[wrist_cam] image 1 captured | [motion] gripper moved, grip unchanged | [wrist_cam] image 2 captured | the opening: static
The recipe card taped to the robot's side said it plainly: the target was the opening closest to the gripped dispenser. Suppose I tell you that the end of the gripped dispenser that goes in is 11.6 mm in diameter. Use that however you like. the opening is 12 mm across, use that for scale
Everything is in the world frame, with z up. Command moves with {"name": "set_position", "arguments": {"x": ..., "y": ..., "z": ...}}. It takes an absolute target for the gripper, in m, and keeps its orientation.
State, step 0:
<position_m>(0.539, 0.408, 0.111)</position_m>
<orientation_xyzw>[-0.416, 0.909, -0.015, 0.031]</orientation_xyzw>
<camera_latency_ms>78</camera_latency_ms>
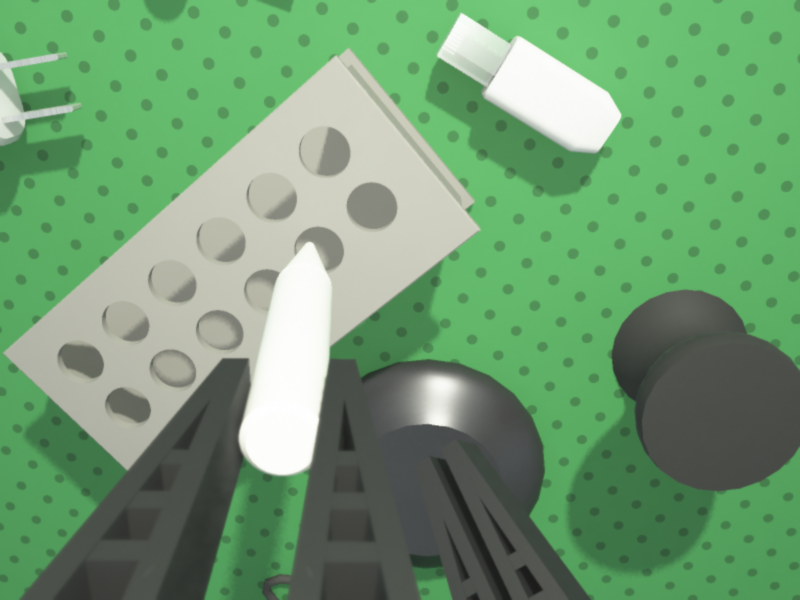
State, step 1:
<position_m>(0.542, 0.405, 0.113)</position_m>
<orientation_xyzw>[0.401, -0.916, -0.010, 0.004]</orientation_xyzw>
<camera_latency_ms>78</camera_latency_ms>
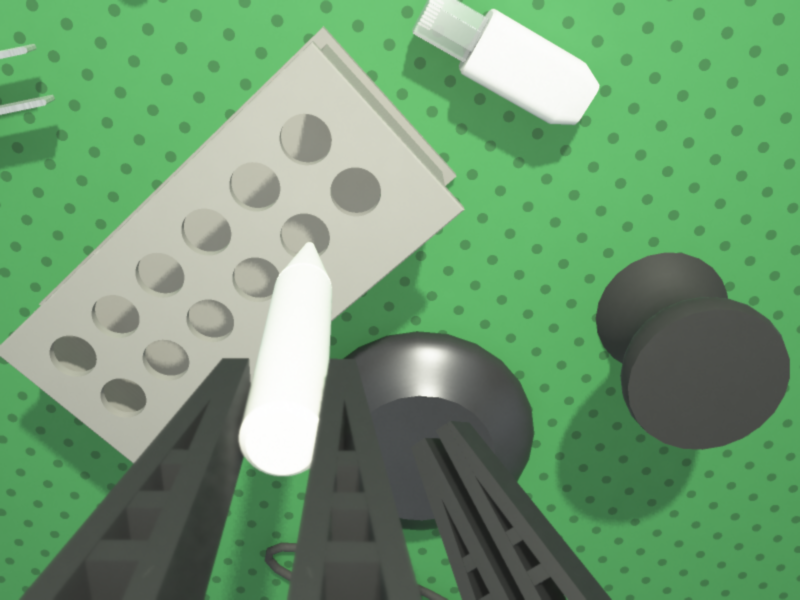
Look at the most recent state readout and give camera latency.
78 ms
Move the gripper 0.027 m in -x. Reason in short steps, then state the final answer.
Now at (0.542, 0.405, 0.113)
Move by (-0.027, 0.000, 0.000)
x: 0.542 - 0.027 = 0.515
y: 0.405 + 0.000 = 0.405
z: 0.113 + 0.000 = 0.113
Answer: {"name": "set_position", "arguments": {"x": 0.515, "y": 0.405, "z": 0.113}}
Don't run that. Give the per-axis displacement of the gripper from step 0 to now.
(0.003, -0.003, 0.002)
